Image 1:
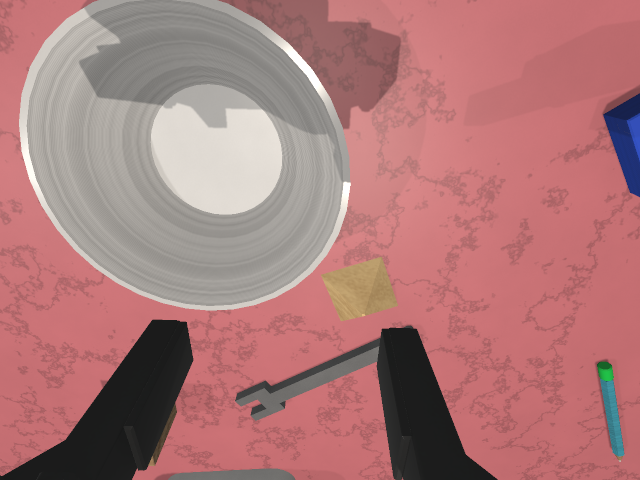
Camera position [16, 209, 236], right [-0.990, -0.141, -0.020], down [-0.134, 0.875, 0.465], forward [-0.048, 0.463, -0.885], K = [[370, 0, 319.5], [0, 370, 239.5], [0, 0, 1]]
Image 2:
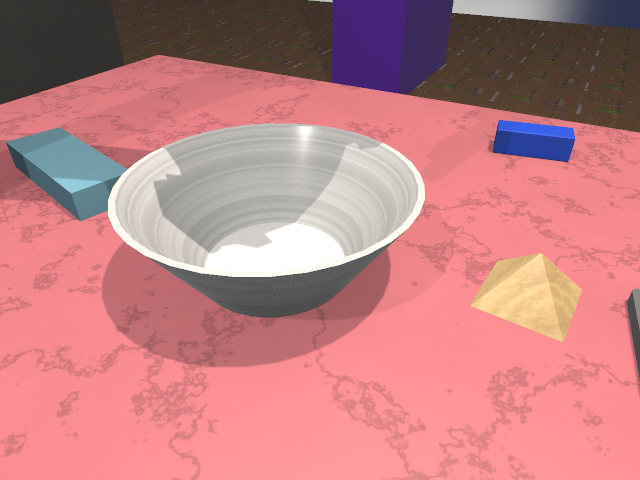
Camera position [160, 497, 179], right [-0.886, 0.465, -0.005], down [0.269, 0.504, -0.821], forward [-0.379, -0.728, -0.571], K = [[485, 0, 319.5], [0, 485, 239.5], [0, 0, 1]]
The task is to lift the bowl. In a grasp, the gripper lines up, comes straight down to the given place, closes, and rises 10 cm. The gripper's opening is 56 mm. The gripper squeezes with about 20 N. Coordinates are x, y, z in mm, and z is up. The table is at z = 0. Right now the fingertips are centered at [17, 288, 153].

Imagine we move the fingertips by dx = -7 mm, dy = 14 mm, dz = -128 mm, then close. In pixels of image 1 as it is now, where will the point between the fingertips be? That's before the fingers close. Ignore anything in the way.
[315, 215]

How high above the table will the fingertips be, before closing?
25 mm

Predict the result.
It swings in the fingers, since they grip too far from its center of mass.

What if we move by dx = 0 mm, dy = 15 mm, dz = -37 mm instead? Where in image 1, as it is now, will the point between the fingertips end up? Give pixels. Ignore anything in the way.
[290, 307]

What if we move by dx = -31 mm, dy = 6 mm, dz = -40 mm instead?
[370, 295]
